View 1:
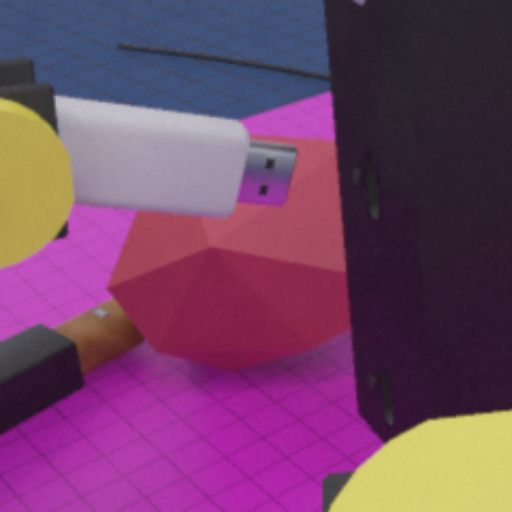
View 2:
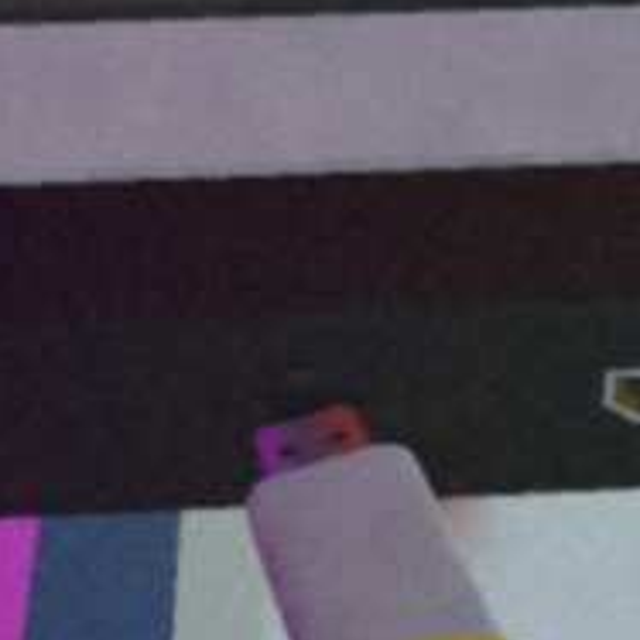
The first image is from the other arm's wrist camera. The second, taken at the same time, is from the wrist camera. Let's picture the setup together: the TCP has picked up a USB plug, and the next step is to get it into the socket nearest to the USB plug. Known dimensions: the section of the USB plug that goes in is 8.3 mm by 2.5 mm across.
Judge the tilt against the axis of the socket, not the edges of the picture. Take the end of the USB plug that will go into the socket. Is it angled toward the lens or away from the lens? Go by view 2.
Away from the lens

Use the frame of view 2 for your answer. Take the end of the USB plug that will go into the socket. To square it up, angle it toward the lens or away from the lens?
Toward the lens

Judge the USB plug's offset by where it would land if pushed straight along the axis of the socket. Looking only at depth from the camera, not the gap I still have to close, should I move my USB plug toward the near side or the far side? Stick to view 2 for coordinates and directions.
Toward the far side.

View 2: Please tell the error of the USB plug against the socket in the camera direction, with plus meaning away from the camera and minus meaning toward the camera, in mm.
-7 mm

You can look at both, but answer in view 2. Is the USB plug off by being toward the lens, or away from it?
Toward the lens, 7 mm.

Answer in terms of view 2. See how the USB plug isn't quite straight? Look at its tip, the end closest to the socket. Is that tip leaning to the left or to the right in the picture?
Left
